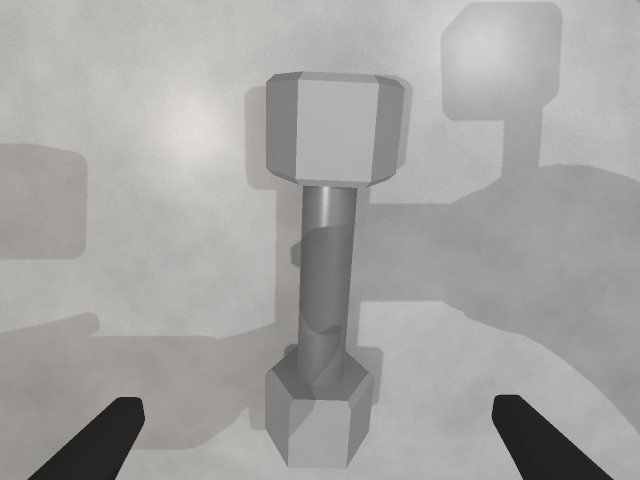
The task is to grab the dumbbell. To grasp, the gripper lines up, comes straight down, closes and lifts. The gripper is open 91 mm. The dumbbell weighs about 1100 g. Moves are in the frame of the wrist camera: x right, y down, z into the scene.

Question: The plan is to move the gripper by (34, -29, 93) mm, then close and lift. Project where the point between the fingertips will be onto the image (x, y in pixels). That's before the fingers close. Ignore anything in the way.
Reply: (387, 270)

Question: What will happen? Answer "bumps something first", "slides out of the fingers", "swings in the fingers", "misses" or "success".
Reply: success

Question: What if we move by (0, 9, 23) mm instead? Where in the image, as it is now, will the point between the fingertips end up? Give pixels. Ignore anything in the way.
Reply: (318, 407)

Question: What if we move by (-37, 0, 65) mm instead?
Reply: (232, 343)

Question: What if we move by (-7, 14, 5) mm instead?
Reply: (292, 450)

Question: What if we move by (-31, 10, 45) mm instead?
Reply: (235, 385)
